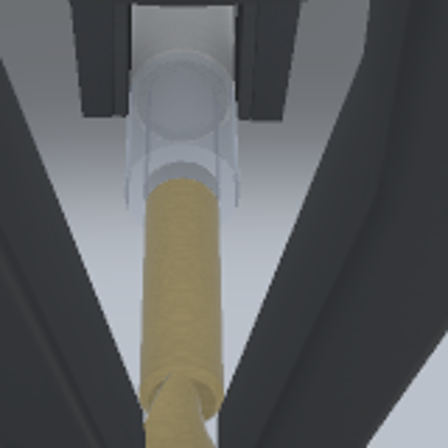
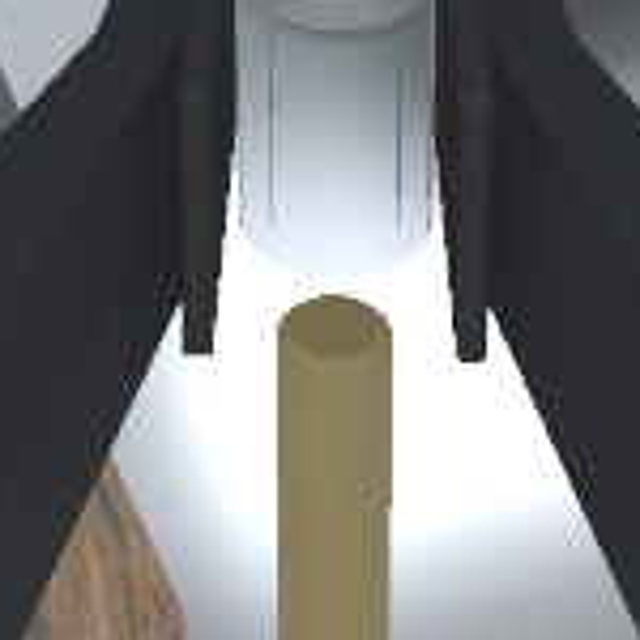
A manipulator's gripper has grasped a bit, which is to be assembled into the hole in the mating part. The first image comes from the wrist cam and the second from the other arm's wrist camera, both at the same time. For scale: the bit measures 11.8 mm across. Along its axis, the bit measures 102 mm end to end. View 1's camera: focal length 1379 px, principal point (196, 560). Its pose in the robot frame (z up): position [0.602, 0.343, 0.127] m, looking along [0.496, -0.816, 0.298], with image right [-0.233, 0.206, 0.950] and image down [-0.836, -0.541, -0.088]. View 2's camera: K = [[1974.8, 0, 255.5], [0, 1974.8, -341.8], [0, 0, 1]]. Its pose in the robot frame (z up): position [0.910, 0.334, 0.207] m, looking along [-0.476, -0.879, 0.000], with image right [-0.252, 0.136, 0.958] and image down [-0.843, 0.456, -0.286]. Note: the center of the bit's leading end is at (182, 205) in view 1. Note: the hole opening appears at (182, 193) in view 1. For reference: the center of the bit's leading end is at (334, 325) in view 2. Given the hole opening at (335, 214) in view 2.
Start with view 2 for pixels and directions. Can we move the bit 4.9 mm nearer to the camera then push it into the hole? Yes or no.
No. That move goes the wrong way. Swing the bit's tail end 2.2 deg further from the camera, pivoting on its leading end. Move the bit 4.9 mm further from the camera. Then push it straight in.
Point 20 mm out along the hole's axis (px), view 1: (182, 272)
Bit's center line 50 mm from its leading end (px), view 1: (181, 423)
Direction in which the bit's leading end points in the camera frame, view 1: [0.00, -0.76, 0.65]
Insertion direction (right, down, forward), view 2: [-0.02, -0.92, -0.39]
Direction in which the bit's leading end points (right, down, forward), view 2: [-0.01, -0.94, -0.35]
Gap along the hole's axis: 9.6 mm
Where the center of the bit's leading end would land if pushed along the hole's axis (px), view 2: (334, 246)
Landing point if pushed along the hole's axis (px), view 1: (182, 169)
